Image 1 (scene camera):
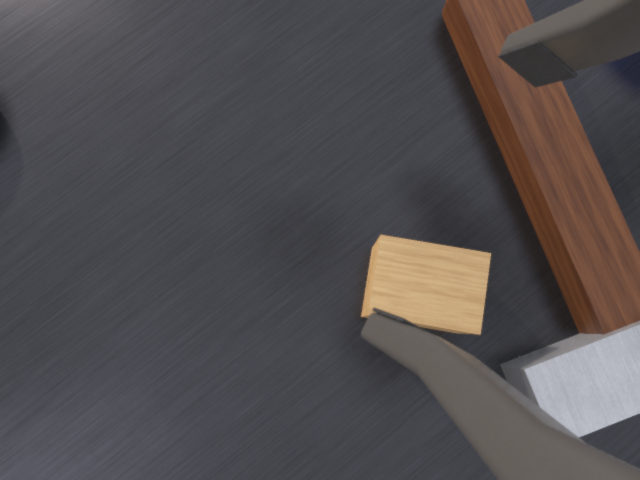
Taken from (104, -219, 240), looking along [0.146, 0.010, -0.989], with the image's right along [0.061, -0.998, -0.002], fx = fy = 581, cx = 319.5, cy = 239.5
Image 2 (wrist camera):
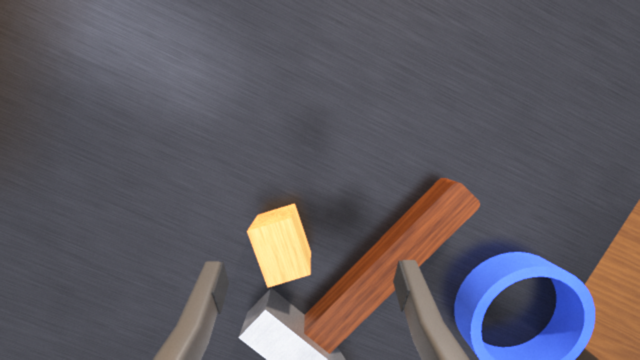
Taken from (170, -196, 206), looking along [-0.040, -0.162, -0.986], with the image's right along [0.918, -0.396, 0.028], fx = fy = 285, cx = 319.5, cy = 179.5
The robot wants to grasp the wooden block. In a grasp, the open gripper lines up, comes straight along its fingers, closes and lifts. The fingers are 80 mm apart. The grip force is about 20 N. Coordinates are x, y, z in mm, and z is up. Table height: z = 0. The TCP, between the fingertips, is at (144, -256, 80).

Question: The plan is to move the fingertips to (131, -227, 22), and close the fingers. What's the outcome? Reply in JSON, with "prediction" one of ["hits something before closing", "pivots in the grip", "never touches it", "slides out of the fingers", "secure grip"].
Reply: {"prediction": "slides out of the fingers"}
